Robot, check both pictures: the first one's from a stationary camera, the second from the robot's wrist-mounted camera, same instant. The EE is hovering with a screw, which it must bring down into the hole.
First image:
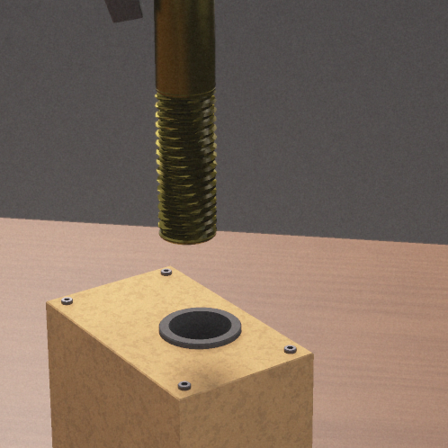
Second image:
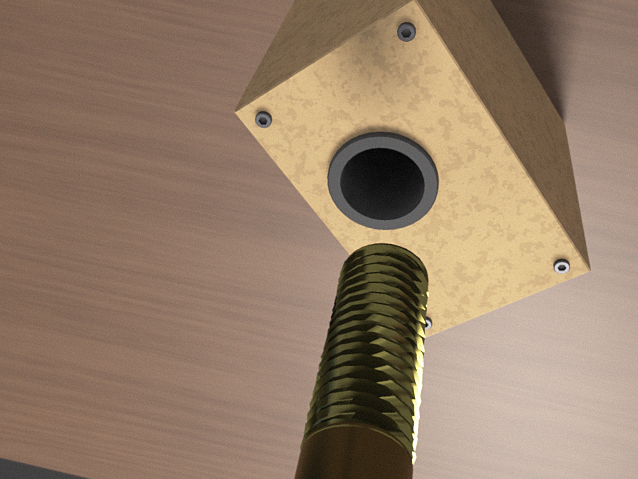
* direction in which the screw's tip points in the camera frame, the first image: [0.00, 0.95, 0.30]
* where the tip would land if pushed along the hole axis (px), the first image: [188, 319]
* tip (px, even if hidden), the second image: [385, 276]
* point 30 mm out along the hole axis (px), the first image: [199, 242]
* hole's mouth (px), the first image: [200, 324]
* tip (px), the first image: [187, 234]
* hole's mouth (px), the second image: [382, 185]
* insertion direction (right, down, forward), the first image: [0.00, 0.95, 0.31]
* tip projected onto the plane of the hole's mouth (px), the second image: [397, 200]
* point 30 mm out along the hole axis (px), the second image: [368, 256]
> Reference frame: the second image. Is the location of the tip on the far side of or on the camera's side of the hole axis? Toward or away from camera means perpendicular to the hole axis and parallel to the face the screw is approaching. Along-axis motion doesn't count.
far side
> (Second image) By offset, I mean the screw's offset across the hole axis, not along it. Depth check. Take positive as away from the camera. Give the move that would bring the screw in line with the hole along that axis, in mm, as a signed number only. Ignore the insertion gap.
-3.7
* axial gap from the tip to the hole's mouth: 31.3 mm
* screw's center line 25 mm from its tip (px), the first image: [186, 163]
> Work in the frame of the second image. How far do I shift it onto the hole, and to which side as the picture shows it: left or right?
4.4 mm to the left
